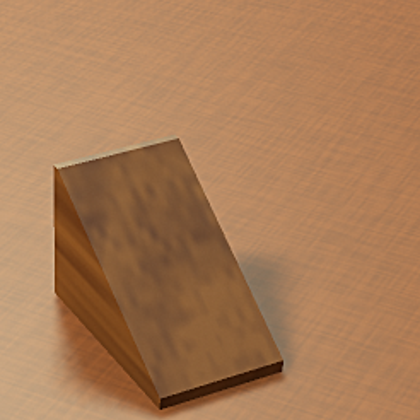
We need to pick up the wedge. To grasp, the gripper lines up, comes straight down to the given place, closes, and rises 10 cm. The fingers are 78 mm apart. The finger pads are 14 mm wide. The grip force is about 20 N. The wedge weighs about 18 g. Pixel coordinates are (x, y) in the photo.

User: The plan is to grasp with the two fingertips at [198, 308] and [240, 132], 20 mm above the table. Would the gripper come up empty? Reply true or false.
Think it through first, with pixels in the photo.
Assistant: Way in: clear.
The fingers overlap it by 9 mm from their tips.
They meet a corner or a slope.
That's too steep for friction to hold.
Answer: true
